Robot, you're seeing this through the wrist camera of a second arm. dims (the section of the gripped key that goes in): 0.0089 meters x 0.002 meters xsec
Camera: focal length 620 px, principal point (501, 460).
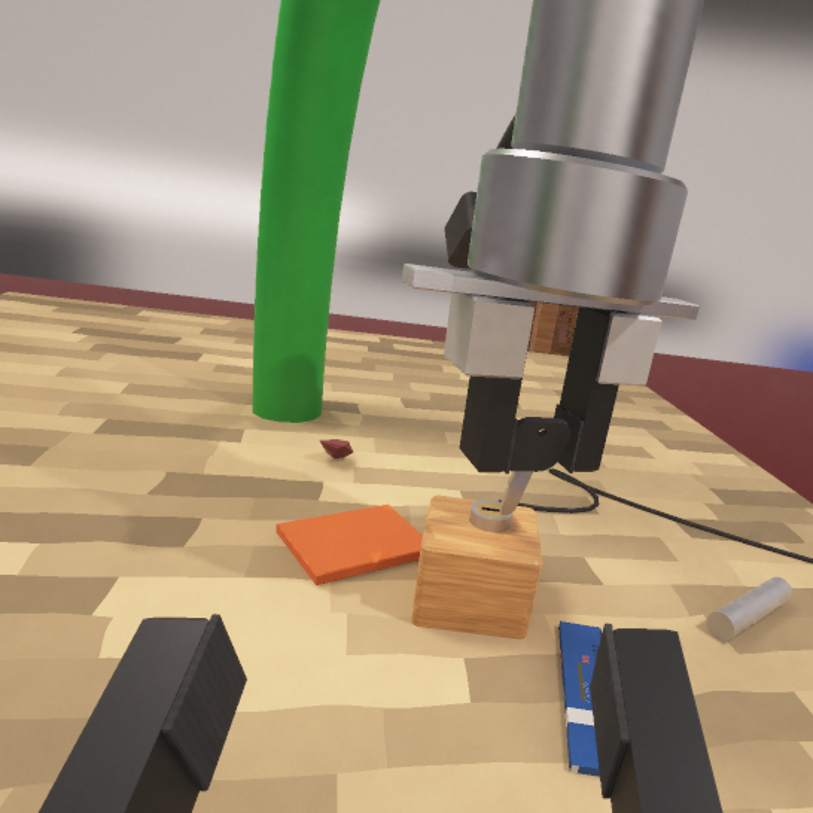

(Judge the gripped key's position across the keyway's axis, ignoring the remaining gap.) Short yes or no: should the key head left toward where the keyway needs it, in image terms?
Yes
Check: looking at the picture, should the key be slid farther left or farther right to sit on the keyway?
Farther left
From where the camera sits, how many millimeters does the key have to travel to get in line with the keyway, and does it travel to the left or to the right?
5.1 mm, to the left
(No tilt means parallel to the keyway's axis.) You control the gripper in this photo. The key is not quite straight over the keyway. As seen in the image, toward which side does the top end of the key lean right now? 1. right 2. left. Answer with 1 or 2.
1
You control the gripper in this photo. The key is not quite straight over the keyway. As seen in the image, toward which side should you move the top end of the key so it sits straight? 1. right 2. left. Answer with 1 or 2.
2
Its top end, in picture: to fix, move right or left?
left
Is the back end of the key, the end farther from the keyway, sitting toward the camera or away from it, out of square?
Toward the camera
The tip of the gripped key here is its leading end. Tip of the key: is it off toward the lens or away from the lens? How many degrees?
Away from the lens, 18°
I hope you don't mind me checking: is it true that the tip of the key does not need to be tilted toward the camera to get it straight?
No
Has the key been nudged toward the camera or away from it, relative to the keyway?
Toward it
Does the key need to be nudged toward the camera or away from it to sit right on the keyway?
Away from it
